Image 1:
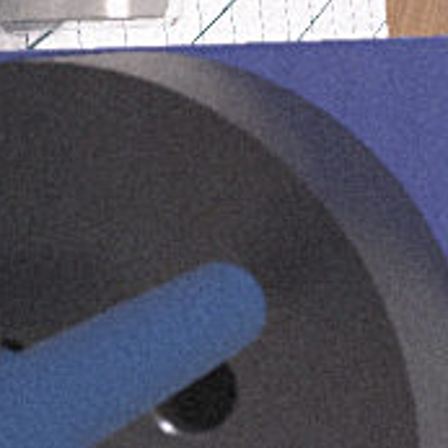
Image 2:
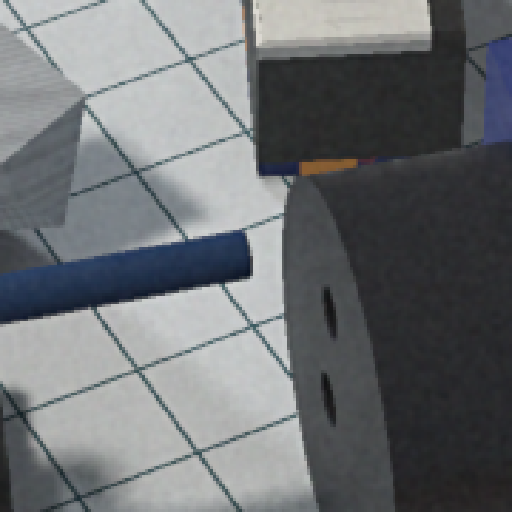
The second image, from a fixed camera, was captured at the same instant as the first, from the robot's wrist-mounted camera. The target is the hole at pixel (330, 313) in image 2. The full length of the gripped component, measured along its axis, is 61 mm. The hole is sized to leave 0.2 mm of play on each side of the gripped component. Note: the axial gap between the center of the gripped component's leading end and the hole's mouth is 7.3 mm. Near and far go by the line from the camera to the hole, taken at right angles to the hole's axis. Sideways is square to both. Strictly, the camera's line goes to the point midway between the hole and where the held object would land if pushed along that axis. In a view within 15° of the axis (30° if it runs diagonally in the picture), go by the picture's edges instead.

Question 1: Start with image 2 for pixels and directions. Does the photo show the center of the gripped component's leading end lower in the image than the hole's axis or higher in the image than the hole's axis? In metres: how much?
higher, 0.0076 m

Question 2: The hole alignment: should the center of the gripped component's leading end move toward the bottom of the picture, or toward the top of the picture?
down

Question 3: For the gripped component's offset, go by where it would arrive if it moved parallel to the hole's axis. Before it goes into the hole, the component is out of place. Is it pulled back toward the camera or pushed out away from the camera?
Pushed out

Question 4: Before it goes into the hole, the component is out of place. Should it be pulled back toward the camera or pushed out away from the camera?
Pulled back

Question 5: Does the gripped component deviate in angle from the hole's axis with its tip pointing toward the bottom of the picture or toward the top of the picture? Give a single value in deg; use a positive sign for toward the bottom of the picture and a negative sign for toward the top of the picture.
-1

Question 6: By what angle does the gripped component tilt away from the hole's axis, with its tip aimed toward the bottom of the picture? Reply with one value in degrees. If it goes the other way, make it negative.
-1
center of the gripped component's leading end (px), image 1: [223, 306]
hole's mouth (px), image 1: [190, 389]
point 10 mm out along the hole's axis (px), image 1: [141, 420]
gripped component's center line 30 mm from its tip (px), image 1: [36, 410]
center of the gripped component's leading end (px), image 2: [248, 253]
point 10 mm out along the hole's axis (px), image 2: [237, 329]
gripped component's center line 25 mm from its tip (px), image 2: [16, 297]
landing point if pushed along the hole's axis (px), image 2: [315, 242]
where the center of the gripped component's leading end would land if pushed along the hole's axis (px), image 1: [254, 289]
